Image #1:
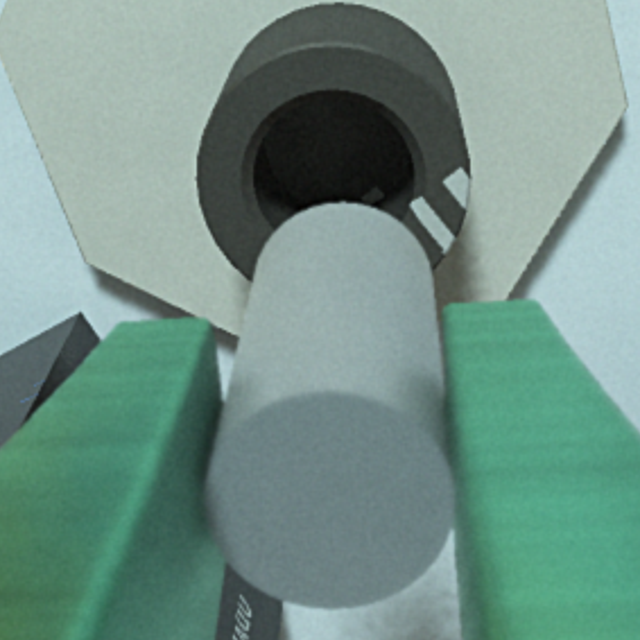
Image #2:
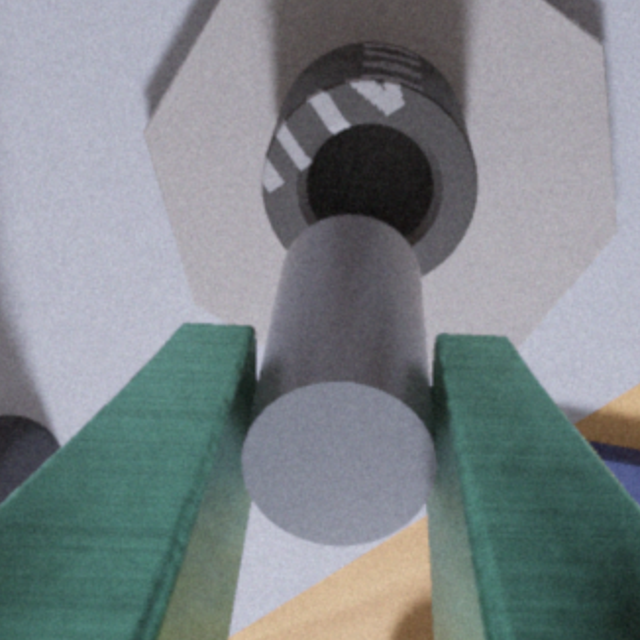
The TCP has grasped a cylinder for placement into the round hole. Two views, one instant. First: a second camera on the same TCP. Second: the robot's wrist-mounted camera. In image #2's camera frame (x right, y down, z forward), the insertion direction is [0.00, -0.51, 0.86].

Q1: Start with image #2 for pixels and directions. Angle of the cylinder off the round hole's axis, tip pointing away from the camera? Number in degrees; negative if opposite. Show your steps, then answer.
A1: If it were straight, the cylinder would be seen about 23° from end-on
It's seen about 23° from end-on
Its tail end leans 23 - 23 = 0°
Final answer: 0
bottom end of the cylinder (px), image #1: (343, 289)
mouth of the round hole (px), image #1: (333, 183)
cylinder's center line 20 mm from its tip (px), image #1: (337, 384)
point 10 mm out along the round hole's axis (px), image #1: (330, 210)
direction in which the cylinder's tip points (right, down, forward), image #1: [0.00, -0.45, 0.89]
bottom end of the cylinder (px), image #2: (351, 282)
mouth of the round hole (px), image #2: (369, 190)
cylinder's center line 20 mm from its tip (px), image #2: (345, 364)
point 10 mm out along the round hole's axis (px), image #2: (369, 214)
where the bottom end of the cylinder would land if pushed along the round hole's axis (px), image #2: (356, 189)
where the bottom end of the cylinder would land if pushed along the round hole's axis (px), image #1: (350, 182)
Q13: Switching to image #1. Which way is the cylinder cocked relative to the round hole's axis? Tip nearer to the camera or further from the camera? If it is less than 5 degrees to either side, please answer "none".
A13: none
